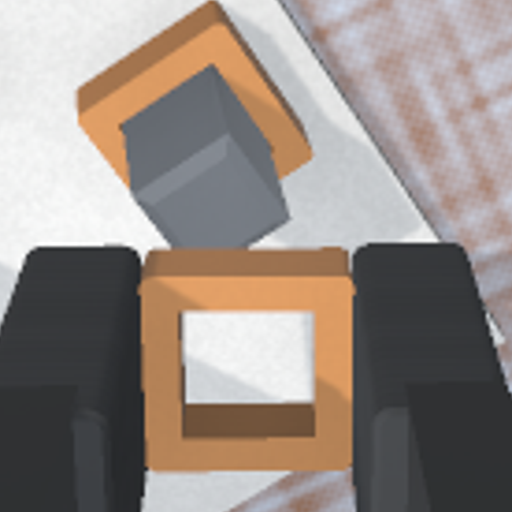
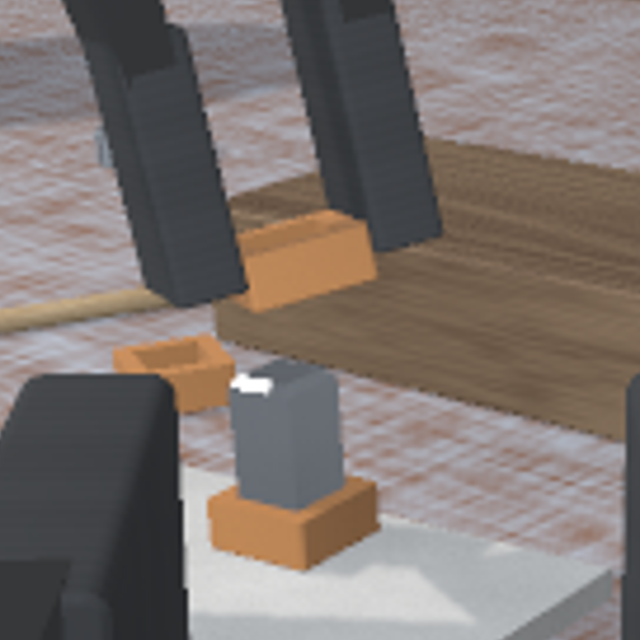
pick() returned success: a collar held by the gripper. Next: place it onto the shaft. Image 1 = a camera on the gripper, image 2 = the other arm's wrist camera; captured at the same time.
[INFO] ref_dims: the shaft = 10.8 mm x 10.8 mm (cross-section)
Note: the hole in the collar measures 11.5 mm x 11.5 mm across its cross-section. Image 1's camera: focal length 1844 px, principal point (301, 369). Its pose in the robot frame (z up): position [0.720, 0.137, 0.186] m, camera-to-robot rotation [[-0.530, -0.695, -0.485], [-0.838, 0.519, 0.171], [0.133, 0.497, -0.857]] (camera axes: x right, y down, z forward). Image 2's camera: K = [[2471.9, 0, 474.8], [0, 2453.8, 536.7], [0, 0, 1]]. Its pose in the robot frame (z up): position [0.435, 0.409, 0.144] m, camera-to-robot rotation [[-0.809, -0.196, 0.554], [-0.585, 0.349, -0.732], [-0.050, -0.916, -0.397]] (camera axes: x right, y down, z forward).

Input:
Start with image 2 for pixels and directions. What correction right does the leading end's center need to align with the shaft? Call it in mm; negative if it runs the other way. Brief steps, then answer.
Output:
Leading end at (299, 287), shaft at (281, 371)
Gap along the axis ≈ 13.7 mm
Pushed straight on, it lands at (307, 382)
Its miss has a component of 24.7 px right
Scale that way ≈ 7.27 px/mm
Offset = 24.7 / 7.27 = 3.4 mm
So: -3.4
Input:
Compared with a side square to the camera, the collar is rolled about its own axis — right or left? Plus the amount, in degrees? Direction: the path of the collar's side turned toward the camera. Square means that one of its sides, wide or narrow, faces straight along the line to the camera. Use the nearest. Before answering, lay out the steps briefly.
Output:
Across its leading end, its midline runs from (237, 304) to (360, 269)
Square to the camera, that would run from (235, 302) to (363, 272)
So it's rolled about 14° right
So: Right, 14 degrees
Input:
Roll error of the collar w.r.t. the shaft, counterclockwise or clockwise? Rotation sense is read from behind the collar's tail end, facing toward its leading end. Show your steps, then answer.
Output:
Across its leading end, its midline runs from (237, 304) to (360, 269)
Matched to the shaft, that would run from (257, 307) to (340, 268)
So it's rolled about 33° clockwise
So: Clockwise
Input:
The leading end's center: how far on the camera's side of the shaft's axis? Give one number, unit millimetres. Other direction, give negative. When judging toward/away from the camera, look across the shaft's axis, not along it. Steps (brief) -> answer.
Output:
Image 2: leading end at (299, 287), shaft at (281, 371)
Image 1: leading end at (248, 342), shaft at (213, 214)
Let g be the gap along the axis, d the offset away from image 2's camera, and s the offset to the right in image 2
s ≈ 3.4 mm
In image 2 it looks 11.2 mm out along the axis: 0.94 g + 0.33 d = 11.2
In image 1 it looks 11.6 mm out along the axis: 0.43 g - 0.81 d + 0.39 s = 11.6
Solving: g = 13.8 mm, d = -5.4 mm
So: 5.4
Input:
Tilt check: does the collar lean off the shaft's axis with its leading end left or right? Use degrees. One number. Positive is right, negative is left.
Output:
9
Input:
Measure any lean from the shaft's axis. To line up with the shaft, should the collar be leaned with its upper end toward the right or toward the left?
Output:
Its upper end should be leaned toward the right.
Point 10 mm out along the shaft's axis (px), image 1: (223, 262)
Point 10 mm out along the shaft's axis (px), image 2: (275, 303)
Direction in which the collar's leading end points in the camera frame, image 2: [0.21, 0.93, 0.31]
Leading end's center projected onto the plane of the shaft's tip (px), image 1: (233, 272)
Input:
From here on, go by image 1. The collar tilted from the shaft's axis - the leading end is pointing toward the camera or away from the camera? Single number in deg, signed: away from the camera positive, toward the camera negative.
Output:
9
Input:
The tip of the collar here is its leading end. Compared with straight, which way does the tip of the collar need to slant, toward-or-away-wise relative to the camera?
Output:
Toward the camera
